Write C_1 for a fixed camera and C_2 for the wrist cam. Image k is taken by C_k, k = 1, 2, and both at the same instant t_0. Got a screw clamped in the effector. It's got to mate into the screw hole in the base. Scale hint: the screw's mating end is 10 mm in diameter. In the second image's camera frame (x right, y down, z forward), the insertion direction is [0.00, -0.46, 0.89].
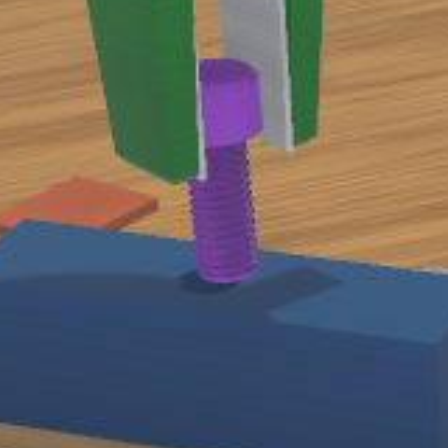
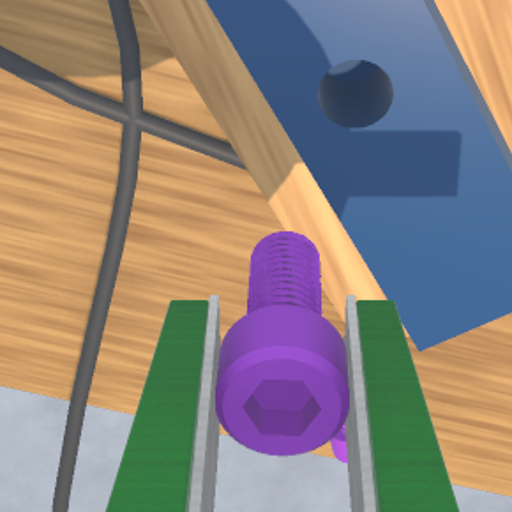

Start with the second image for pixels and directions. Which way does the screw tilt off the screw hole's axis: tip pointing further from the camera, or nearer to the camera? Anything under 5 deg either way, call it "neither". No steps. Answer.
neither
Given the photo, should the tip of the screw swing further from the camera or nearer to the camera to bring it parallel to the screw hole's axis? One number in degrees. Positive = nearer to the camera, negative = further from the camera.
3
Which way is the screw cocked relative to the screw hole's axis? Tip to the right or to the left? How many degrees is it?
1 deg right
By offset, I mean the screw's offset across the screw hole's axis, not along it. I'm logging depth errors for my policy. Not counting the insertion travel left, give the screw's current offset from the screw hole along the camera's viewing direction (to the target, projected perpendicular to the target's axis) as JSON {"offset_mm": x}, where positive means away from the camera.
{"offset_mm": 19.6}
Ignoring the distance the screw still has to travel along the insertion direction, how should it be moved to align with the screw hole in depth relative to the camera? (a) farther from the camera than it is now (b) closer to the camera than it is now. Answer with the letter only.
b
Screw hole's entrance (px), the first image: (208, 280)
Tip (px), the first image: (229, 271)
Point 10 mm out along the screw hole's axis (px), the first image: (204, 224)
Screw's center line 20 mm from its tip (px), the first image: (215, 150)
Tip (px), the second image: (285, 260)
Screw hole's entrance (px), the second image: (355, 94)
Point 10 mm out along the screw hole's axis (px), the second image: (360, 126)
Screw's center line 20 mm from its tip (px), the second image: (283, 343)
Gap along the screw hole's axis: 11.1 mm
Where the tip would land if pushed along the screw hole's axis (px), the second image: (285, 218)
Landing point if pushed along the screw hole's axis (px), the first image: (233, 335)
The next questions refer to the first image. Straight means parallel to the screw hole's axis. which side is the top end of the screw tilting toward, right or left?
left
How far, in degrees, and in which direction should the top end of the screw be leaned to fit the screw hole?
2° to the right
